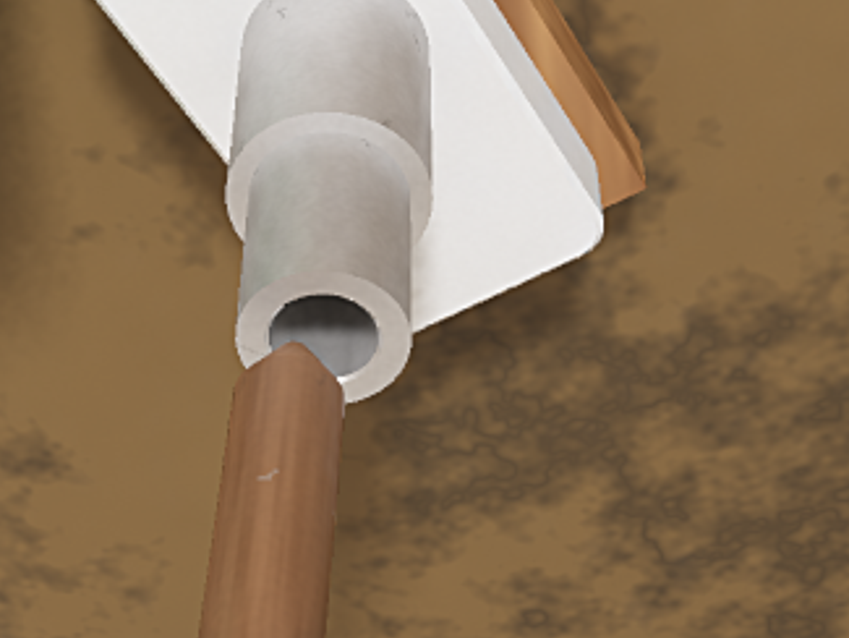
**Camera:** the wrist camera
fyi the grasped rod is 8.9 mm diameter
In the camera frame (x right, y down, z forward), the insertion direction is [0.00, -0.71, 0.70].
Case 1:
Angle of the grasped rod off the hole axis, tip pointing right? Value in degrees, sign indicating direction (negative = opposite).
2
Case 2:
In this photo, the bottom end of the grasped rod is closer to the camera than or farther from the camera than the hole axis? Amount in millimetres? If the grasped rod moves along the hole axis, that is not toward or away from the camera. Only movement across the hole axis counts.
closer, 1.4 mm
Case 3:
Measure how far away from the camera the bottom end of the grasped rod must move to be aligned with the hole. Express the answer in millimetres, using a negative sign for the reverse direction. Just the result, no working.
1.4
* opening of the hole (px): (323,340)
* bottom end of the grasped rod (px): (294,353)
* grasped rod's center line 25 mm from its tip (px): (268,586)
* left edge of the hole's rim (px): (268,337)
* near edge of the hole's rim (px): (326,297)
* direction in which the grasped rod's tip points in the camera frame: [0.04, -0.72, 0.69]
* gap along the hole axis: 3.5 mm
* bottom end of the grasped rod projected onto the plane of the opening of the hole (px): (296,325)
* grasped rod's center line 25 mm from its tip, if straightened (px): (281,583)
